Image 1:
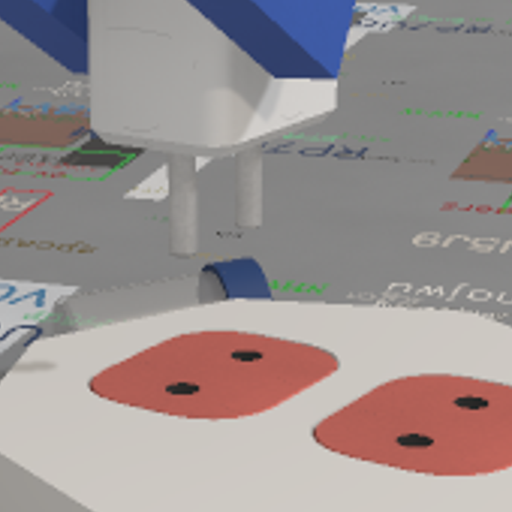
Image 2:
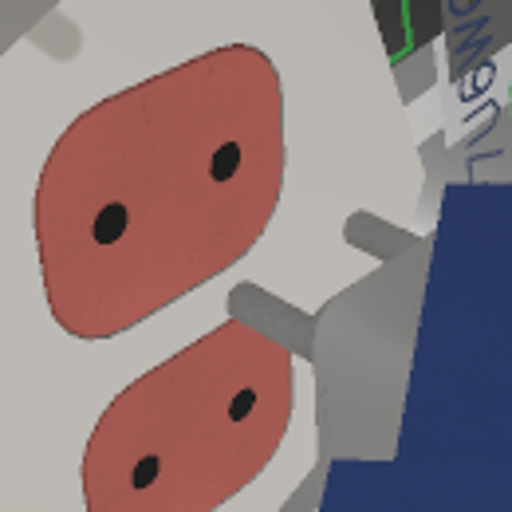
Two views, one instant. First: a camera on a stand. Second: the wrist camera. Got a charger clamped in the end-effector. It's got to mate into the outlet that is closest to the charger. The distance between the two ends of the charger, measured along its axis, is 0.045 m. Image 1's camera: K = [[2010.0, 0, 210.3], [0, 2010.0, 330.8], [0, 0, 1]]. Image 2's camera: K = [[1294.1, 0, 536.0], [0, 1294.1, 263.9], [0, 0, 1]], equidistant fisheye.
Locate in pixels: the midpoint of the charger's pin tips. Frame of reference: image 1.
[216, 240]
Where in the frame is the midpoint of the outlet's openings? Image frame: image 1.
[215, 371]
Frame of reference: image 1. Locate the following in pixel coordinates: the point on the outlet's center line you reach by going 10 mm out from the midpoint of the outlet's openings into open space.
[215, 312]
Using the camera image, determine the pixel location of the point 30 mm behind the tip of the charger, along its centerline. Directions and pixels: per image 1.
[216, 49]
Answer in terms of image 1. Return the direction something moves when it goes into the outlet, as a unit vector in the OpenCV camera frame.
[0.00, 0.95, 0.32]
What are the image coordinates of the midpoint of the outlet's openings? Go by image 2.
[169, 191]
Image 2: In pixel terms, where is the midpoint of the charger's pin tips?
[297, 259]
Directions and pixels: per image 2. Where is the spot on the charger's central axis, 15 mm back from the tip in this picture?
[398, 312]
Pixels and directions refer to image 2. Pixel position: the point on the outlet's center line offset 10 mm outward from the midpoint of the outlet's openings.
[225, 221]
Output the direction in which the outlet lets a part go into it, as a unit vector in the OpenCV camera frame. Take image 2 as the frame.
[-0.82, -0.38, 0.44]
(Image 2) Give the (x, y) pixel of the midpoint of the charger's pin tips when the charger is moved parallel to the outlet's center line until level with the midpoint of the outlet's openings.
[169, 192]
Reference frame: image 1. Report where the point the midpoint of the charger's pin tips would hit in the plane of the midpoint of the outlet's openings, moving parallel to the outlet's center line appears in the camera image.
[215, 371]
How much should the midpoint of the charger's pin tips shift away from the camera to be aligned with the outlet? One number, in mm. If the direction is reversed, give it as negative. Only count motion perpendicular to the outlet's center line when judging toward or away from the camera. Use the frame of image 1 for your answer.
0.0
